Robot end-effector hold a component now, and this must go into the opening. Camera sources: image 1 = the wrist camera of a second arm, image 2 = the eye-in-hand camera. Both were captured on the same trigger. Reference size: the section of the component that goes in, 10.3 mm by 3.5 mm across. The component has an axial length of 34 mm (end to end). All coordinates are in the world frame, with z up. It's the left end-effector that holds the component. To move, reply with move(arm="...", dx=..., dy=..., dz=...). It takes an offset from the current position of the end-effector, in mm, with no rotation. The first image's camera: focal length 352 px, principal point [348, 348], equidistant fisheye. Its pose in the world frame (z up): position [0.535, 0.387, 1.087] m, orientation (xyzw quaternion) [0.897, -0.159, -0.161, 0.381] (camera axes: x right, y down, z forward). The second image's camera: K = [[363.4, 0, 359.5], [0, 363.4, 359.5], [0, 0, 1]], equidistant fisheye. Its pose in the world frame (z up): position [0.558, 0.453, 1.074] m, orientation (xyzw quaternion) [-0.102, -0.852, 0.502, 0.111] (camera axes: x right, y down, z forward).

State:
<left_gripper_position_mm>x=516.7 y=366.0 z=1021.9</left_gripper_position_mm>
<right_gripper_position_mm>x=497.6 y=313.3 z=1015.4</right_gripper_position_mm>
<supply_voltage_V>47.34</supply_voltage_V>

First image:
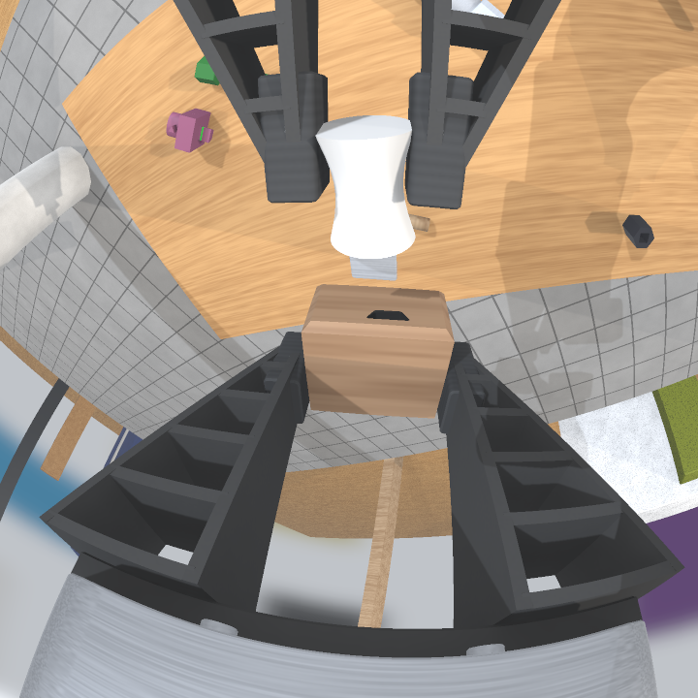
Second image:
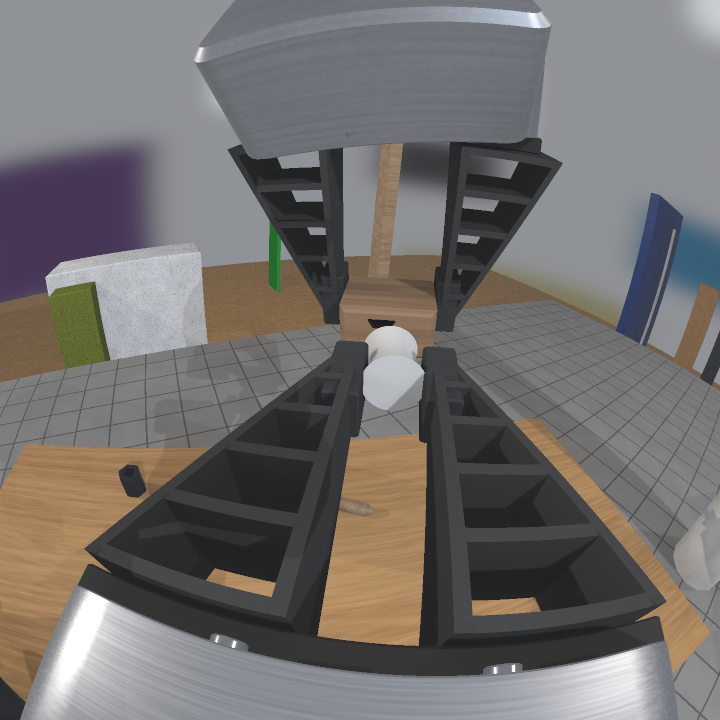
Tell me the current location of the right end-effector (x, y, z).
x=497.6 y=313.3 z=1015.4
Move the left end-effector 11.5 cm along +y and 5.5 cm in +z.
move(arm="left", dx=0.0, dy=115.0, dz=55.0)
